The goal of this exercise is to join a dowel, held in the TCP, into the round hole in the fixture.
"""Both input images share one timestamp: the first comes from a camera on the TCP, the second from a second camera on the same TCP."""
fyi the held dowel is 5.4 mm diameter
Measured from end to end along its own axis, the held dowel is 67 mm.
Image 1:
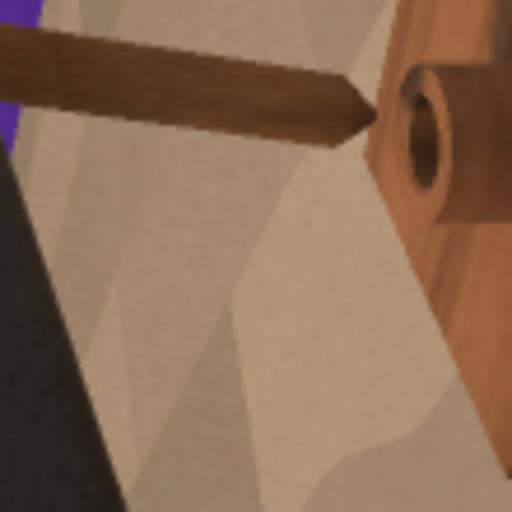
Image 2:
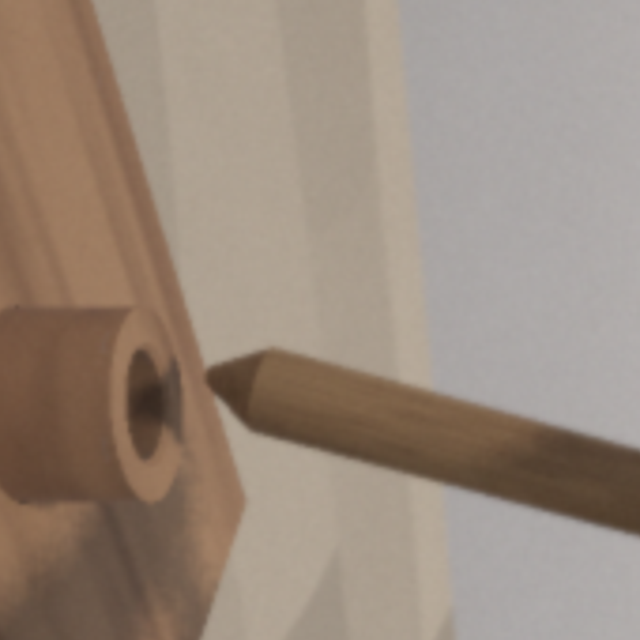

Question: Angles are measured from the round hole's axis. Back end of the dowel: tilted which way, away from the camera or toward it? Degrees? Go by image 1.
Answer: Toward the camera, 15°
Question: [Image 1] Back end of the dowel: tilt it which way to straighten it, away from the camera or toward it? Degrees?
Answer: Away from the camera, 15°
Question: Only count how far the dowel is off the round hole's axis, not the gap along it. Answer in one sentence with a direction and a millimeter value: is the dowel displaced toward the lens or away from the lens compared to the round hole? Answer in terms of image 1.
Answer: It is displaced 2 mm away from the lens.
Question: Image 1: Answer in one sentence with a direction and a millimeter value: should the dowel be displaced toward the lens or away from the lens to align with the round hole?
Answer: It should be displaced 2 mm toward the lens.
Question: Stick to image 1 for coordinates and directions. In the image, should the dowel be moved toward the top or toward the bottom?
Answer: Bottom
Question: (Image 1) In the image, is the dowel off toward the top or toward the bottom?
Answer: Top
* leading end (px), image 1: (373, 116)
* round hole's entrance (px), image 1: (421, 144)
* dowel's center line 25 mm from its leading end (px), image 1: (58, 70)
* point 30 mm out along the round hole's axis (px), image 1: (2, 150)
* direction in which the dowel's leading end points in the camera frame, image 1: [0.94, 0.14, 0.31]
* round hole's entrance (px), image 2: (149, 404)
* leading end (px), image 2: (208, 374)
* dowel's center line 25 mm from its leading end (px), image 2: (615, 486)
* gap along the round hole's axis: 3 mm
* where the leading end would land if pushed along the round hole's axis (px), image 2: (163, 374)
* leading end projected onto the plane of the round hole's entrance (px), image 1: (408, 116)
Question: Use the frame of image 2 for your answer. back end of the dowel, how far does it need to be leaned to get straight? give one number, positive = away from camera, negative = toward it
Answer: -4°
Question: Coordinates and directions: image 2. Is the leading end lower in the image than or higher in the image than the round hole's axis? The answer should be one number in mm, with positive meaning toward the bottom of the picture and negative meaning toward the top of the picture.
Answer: -2
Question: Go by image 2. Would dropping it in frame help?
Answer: Yes
